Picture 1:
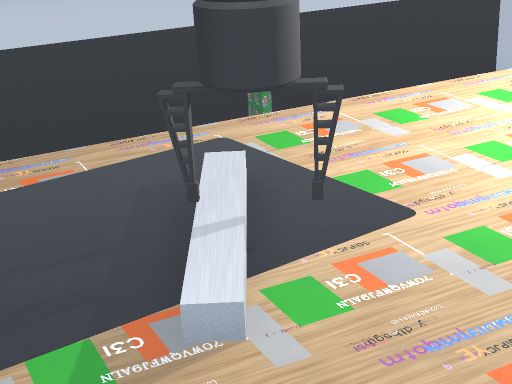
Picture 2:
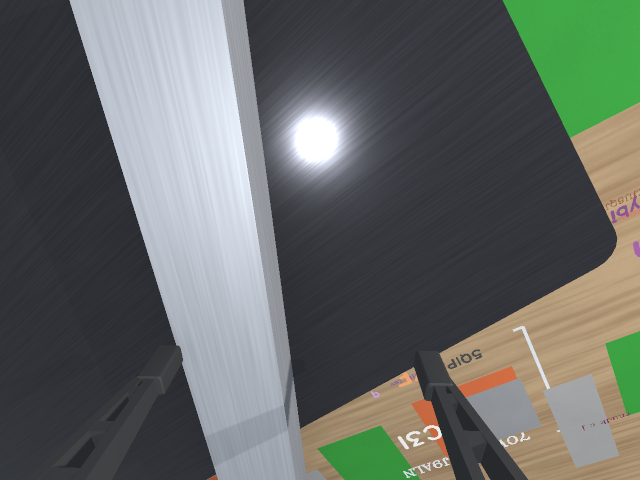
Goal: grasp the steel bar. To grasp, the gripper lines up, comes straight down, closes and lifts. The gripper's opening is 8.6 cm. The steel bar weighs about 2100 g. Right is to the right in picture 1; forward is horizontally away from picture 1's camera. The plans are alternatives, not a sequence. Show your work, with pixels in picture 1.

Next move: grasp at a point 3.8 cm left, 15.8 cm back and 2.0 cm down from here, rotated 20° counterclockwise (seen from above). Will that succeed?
Open fingertips: (117, 348) and (262, 321)
Their height above the table: 0.7 cm
Way in: clear.
The fingers overlap it by 1.9 cm from their tips.
They meet a corner or a slope.
That's too steep for friction to hold.
Answer: No

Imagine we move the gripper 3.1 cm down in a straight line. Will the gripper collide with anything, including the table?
Path of the gripper's tip: (255, 199) to (257, 236)
Height above the table: 2.7 cm to -0.4 cm
After 0.1 cm, a finger hits the steel bar at (198, 203).
Answer: Yes
